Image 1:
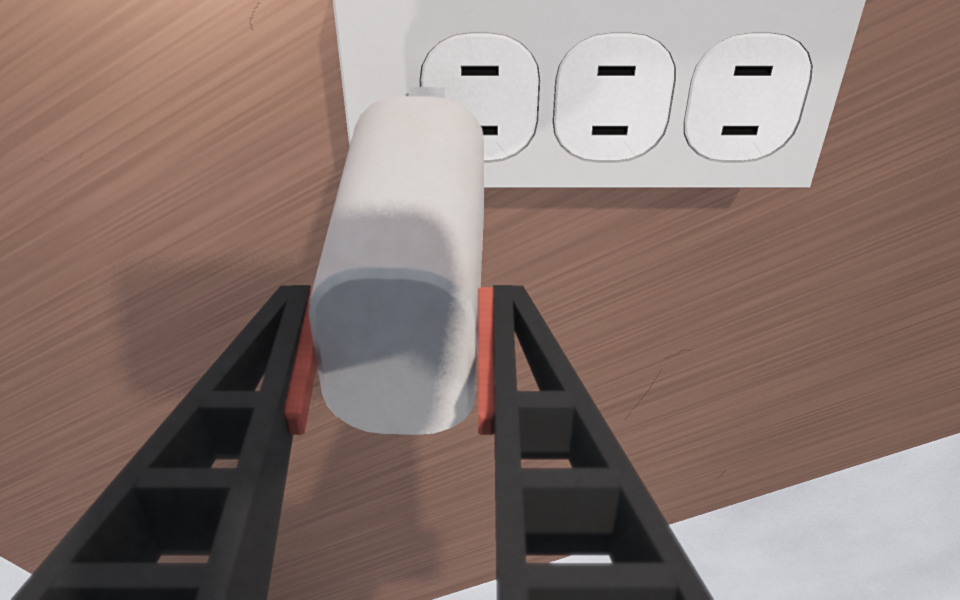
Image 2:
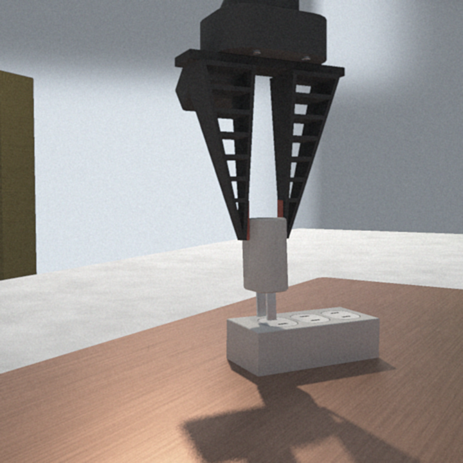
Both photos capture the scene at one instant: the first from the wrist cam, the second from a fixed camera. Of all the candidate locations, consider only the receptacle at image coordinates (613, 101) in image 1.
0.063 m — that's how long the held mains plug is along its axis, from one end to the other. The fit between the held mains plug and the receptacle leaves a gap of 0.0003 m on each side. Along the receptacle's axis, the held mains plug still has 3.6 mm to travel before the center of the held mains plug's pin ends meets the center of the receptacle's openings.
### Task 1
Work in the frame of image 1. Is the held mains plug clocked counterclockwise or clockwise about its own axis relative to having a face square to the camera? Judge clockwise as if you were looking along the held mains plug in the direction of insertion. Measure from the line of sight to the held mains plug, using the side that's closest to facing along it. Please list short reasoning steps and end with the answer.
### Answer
Across its tip, its midline runs from [412, 120] to [446, 121]
Square to the camera, that would run from [412, 118] to [445, 123]
So it's rolled about 9° counterclockwise
Answer: Counterclockwise
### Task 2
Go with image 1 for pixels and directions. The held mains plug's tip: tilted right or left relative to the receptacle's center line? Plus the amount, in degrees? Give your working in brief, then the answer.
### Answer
Tip at [429, 120]
50 mm back along its center line: [403, 297]
If it were straight, that would be at [415, 304]
The difference has a component of 10.0 px left
At about 6.84 px/mm, that's 10.0 / 6.84 = 1.5 mm
Its tail end leans asin(1.5 / 50) = 2° that way, so its tip points right
Answer: Right, 2°
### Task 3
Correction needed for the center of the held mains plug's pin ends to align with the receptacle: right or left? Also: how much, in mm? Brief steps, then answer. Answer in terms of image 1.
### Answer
Tip at [429, 120], receptacle at [613, 101]
Gap along the axis ≈ 3.6 mm
Pushed straight in, it lands at [429, 110]
Its miss has a component of 183.5 px left
Scale that way ≈ 5.33 px/mm
Offset = 183.5 / 5.33 = 34.4 mm
Answer: Right, 34.4 mm
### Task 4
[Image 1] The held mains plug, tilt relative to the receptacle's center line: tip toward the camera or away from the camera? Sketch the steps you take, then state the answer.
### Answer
If it were straight, the held mains plug would be seen about 32° from end-on
It's seen about 31° from end-on
Its tail end leans 32 - 31 = 1° toward the camera, so its tip points away from the camera
Answer: Away
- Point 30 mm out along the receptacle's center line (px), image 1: [632, 197]
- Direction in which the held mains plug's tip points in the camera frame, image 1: [0.03, -0.66, 0.75]
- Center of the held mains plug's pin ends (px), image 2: [266, 318]
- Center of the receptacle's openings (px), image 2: [309, 318]
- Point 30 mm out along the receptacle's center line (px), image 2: [310, 273]
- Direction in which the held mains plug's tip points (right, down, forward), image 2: [0.04, 1.00, 0.06]
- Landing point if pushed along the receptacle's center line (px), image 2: [266, 323]
